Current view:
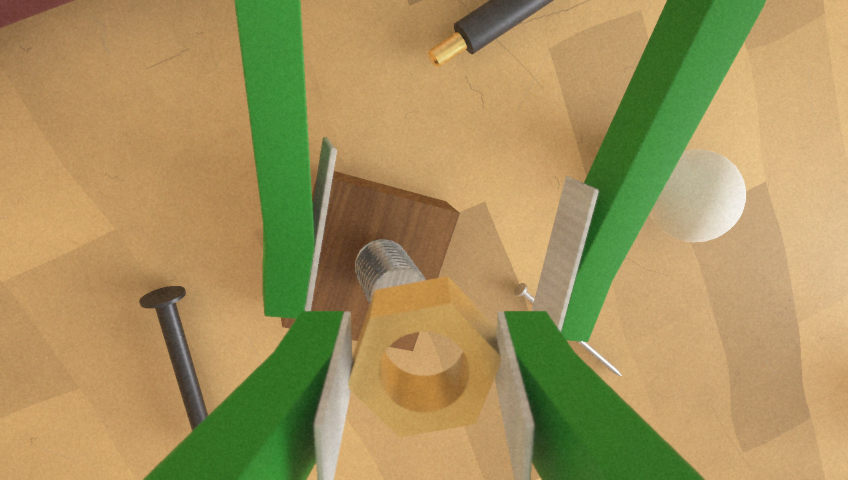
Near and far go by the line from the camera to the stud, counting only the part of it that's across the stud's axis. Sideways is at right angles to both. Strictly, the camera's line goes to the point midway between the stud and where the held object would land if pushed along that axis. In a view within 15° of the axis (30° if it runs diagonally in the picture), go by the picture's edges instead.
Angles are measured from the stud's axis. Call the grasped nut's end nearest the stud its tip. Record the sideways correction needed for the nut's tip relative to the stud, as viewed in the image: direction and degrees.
Left, 14°

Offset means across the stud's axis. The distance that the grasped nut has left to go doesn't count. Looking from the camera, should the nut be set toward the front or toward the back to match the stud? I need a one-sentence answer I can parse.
It should be set toward the back.

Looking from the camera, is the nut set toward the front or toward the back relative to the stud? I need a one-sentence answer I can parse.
It is set toward the front.

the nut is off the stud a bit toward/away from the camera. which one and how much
toward, 5.8 mm
